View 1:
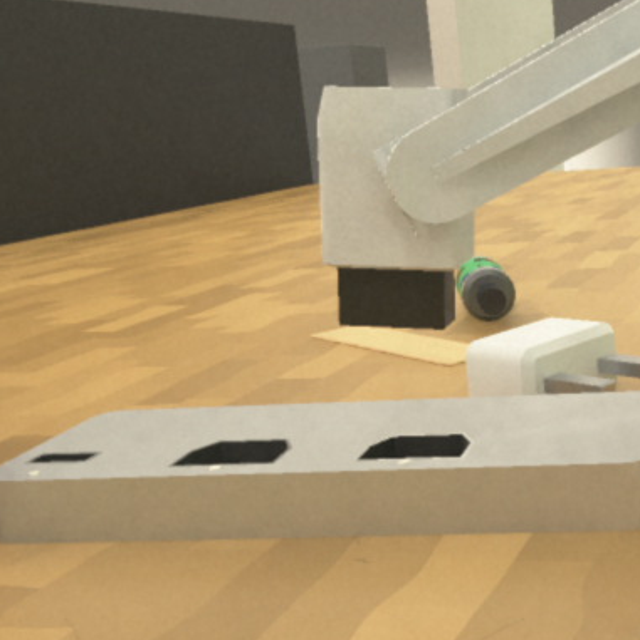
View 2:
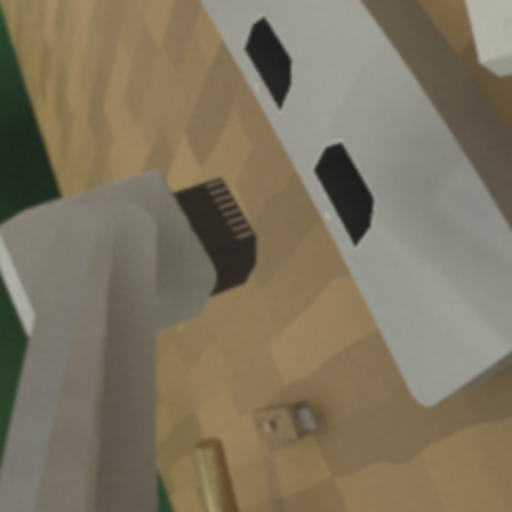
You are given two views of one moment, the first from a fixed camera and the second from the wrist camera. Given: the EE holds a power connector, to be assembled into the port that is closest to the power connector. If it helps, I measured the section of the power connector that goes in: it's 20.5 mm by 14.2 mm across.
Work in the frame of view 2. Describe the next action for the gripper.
Tilt the power connector's rear end 4° toward the top of the picture and 2° to the far side, pivoting on its leading end. Shift the power connector 0.1 cm toward the top of the picture and 0.2 cm to the near side. Then guide it straight in.
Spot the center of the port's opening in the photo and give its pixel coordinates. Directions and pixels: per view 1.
(418, 446)
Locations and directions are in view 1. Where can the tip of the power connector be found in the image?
(402, 320)
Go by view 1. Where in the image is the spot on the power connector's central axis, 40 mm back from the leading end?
(397, 112)
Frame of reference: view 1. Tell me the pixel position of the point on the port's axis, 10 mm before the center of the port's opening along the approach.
(413, 399)
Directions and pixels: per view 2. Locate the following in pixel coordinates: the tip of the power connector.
(230, 224)
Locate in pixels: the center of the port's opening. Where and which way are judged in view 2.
(345, 189)
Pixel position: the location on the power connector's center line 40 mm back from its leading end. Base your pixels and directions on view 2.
(43, 290)
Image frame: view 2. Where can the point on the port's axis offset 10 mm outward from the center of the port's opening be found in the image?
(306, 199)
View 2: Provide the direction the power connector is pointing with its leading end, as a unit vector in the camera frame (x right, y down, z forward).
[0.88, -0.33, 0.35]
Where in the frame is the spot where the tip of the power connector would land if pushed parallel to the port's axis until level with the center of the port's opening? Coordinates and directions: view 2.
(341, 197)
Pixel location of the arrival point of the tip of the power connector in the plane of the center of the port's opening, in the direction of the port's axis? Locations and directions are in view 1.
(415, 450)
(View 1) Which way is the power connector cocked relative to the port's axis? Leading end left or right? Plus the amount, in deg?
Left, 5°
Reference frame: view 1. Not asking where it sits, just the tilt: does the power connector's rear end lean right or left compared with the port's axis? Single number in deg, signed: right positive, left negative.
5
